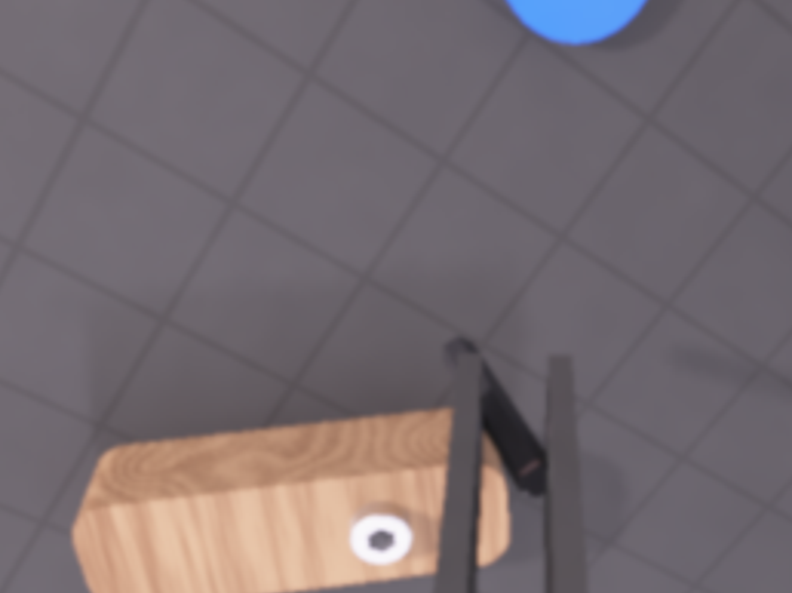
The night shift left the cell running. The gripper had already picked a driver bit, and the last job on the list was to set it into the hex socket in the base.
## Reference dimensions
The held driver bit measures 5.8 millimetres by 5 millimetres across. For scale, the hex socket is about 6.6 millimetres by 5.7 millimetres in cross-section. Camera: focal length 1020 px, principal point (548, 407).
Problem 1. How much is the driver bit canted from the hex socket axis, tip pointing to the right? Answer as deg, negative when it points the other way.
-9
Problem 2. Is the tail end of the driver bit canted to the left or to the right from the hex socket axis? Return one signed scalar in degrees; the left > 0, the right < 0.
-9
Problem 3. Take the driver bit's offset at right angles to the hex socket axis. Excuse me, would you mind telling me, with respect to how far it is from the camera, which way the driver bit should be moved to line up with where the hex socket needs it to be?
Farther from the camera
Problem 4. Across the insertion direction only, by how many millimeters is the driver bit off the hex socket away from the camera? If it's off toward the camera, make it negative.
-43.2 mm
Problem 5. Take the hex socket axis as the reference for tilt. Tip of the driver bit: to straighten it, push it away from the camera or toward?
Toward
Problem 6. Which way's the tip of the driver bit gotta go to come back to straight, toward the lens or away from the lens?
Toward
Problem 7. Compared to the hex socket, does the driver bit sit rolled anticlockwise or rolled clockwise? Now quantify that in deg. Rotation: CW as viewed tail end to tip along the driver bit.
Hard to tell from this view: probably between 19° clockwise and 12° anticlockwise. A closer look or another angle would help.
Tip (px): (457, 351)
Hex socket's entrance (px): (381, 540)
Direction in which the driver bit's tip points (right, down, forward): [-0.31, -0.43, 0.85]
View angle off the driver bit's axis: 27°
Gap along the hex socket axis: 7.4 mm
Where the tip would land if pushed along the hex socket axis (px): (453, 330)
